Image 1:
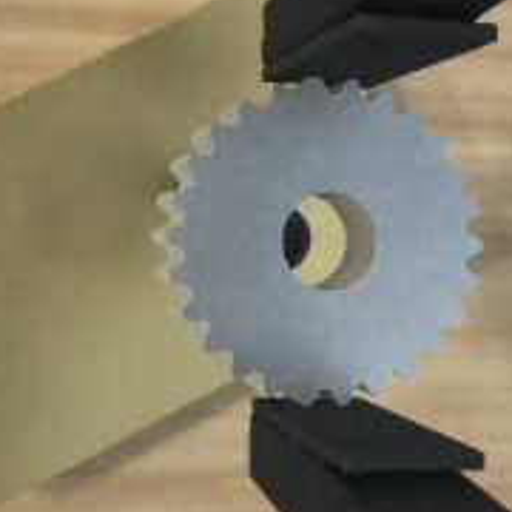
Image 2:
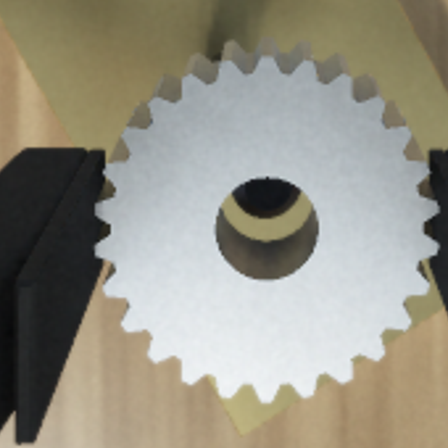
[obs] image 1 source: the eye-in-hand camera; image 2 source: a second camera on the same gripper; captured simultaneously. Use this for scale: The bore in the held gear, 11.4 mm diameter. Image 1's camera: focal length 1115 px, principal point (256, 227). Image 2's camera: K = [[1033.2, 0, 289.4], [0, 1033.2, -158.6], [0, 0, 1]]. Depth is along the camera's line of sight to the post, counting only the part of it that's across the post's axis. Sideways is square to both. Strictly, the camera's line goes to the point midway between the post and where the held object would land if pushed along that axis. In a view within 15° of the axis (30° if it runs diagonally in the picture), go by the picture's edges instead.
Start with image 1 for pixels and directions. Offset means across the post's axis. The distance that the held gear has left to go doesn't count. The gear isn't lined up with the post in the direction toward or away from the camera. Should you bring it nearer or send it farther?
Nearer
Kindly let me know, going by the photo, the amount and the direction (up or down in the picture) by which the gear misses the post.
Up, 1.4 mm
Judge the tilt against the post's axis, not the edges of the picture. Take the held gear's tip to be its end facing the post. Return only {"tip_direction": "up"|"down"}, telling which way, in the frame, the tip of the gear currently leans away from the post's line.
{"tip_direction": "down"}
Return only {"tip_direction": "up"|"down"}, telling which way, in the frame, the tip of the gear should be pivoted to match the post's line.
{"tip_direction": "up"}
